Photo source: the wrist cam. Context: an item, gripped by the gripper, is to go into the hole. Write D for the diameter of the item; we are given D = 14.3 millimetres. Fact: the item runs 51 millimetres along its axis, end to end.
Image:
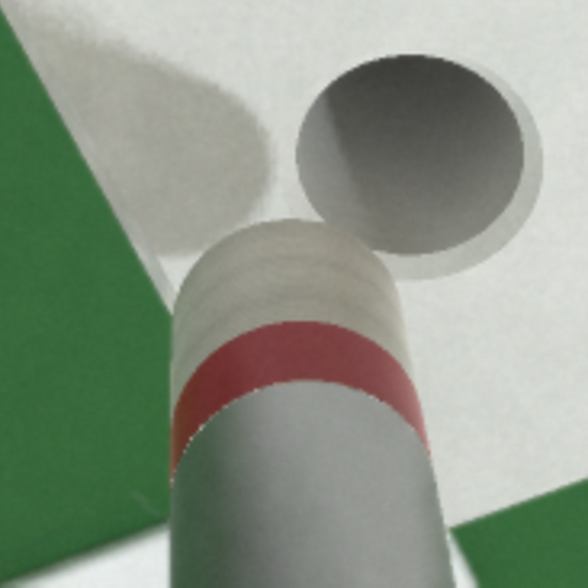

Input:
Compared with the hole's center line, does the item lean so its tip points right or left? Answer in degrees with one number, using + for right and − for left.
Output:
-4

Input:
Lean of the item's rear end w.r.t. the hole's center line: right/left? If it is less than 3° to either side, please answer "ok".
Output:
right

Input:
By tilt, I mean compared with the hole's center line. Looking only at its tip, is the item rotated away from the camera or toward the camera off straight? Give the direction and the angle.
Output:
Away from the camera, 5°

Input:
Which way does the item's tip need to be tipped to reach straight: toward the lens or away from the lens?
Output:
Toward the lens, by 5°.

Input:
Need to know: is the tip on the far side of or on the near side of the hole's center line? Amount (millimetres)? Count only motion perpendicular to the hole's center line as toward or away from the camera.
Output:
far side, 2.3 mm

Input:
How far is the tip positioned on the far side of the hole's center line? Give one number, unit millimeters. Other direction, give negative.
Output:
2.3

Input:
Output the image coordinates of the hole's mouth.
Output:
[410, 166]

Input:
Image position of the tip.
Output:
[287, 322]

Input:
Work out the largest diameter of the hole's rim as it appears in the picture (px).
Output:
230 px

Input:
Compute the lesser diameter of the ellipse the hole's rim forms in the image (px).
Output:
200 px

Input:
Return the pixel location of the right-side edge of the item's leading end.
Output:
[402, 318]

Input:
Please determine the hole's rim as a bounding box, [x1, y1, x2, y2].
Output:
[295, 63, 525, 265]

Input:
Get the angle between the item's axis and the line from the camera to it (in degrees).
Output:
29°

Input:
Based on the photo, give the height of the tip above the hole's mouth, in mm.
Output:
14.6 mm

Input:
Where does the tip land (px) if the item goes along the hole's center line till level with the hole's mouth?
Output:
[293, 194]

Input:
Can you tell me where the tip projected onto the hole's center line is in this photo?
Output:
[416, 291]
